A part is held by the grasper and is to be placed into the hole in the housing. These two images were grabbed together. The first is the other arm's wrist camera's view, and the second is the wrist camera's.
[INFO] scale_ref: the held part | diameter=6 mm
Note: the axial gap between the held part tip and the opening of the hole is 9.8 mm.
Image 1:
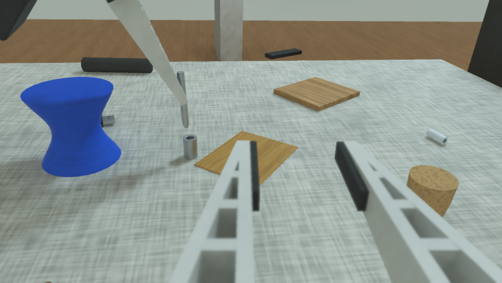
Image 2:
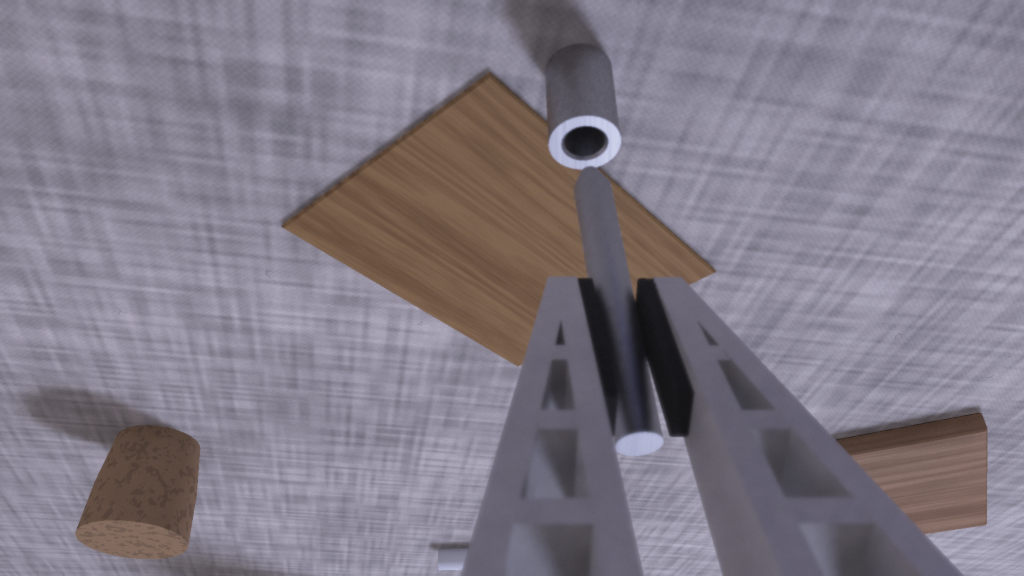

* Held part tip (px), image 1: (186, 127)
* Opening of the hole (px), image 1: (189, 137)
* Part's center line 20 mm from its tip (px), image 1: (183, 106)
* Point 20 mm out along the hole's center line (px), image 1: (188, 116)
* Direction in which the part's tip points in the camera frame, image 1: [0.02, 0.90, 0.43]
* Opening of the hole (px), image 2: (584, 143)
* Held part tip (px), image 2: (589, 172)
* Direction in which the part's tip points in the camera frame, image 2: [-0.07, -0.77, 0.64]
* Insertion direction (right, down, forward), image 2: [-0.01, -0.79, 0.61]
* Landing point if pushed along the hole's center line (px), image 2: (585, 131)
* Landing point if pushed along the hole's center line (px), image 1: (186, 137)
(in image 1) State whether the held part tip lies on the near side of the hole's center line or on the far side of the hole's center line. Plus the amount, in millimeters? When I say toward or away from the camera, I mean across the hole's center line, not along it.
0.4 mm to the near side
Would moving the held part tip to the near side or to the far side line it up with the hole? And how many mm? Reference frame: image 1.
0.4 mm to the far side
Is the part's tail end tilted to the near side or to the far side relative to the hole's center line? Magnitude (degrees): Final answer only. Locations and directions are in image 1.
3° to the far side
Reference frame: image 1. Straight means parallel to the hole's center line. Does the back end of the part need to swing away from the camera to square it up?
No
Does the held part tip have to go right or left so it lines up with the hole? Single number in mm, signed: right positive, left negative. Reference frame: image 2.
-0.3
